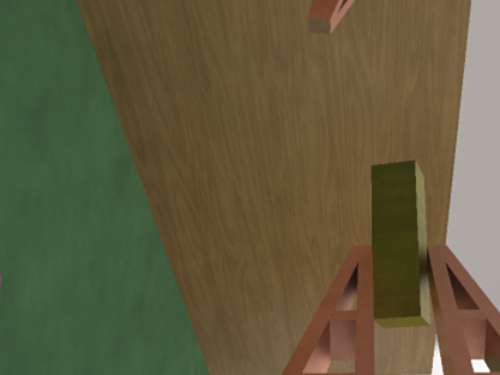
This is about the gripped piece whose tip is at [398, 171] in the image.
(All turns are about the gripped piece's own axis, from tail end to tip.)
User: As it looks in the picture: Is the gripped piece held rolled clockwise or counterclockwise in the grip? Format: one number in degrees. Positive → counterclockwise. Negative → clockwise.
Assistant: 16
